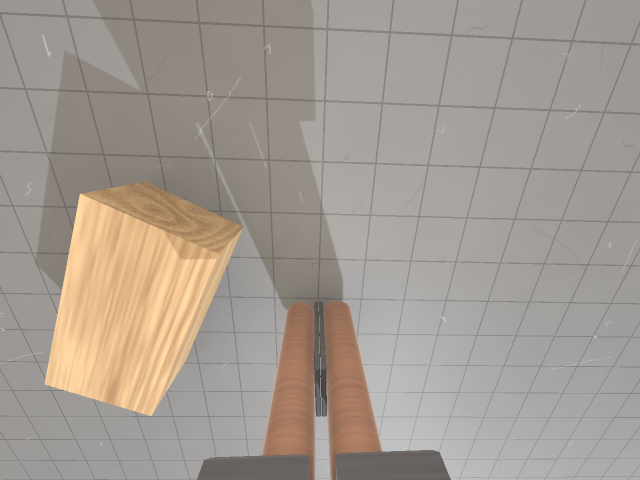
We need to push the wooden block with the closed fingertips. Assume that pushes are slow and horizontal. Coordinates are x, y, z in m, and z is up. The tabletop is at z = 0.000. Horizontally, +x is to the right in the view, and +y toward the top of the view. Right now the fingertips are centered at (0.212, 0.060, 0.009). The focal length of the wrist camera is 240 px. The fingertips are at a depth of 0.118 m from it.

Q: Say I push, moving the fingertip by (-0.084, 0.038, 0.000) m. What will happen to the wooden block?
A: It slides, and turns counterclockwise by about 55° (seen from above).

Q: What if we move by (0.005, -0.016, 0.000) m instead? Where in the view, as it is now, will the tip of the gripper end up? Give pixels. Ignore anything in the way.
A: (329, 347)
